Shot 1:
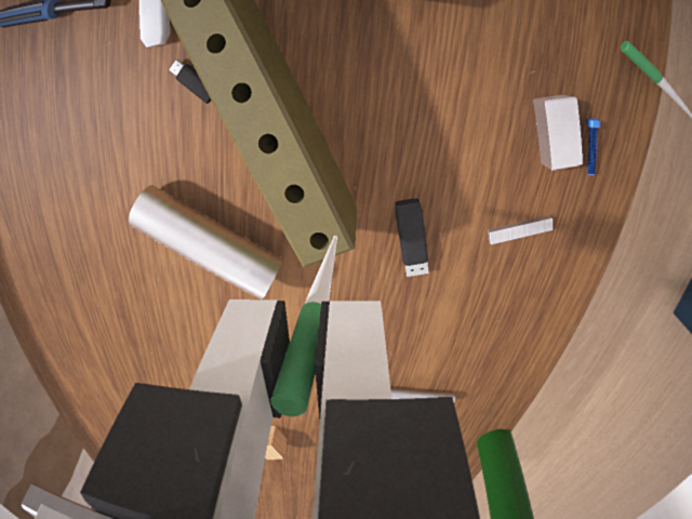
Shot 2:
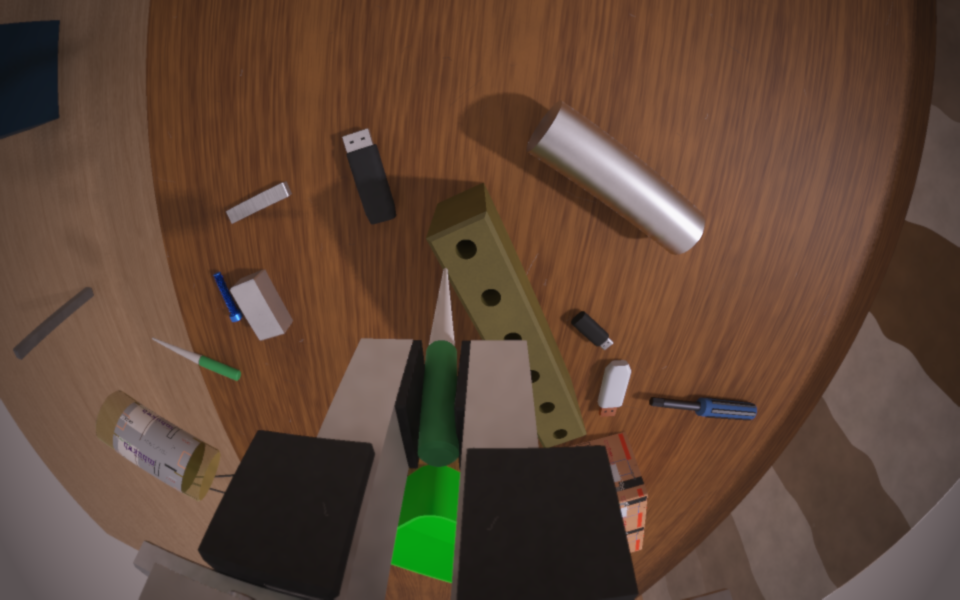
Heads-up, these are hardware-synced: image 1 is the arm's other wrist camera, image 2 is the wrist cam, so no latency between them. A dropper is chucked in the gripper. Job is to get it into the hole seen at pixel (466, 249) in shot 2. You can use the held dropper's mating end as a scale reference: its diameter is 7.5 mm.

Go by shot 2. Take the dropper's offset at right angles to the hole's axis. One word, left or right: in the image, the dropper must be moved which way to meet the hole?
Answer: right
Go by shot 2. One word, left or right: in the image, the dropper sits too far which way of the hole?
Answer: left
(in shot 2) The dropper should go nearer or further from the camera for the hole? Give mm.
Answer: Nearer, 7 mm.
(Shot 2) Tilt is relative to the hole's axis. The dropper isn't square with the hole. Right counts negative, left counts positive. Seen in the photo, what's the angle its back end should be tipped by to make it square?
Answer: 3°
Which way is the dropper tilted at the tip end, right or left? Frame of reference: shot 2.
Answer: Left
